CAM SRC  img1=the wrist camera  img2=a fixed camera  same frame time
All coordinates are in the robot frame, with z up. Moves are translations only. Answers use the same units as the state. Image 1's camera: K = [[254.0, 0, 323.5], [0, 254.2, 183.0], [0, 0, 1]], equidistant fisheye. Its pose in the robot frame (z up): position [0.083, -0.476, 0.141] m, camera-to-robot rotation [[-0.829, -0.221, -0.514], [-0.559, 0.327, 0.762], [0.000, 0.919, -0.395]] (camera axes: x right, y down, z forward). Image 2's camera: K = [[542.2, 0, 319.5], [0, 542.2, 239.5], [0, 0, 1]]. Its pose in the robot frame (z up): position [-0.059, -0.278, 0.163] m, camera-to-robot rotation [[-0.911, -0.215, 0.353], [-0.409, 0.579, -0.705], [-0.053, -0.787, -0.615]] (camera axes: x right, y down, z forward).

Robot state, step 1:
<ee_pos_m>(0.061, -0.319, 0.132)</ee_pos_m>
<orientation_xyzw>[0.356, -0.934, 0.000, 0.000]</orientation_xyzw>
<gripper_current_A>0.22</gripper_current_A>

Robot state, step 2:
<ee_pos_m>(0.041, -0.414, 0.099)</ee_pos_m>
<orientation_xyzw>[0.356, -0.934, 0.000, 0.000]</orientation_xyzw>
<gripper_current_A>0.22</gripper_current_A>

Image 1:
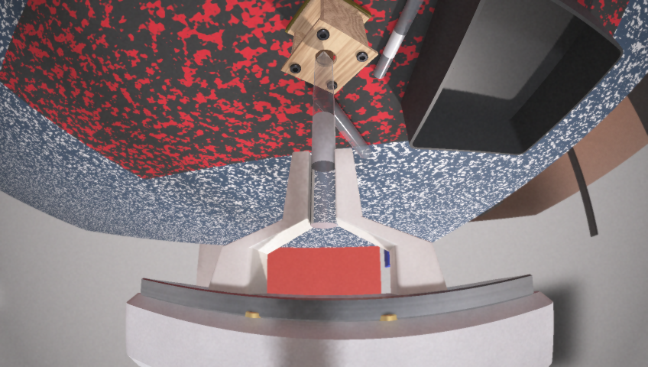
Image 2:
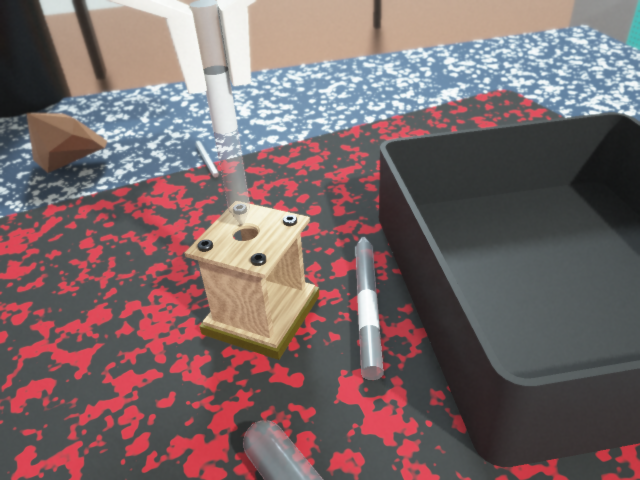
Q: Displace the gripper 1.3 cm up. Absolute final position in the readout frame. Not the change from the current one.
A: (0.041, -0.414, 0.112)
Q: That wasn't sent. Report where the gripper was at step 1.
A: (0.061, -0.319, 0.132)
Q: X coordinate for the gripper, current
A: 0.041
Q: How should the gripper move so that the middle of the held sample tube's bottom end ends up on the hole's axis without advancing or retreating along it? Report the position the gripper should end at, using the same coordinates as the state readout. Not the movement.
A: (0.038, -0.411, 0.099)
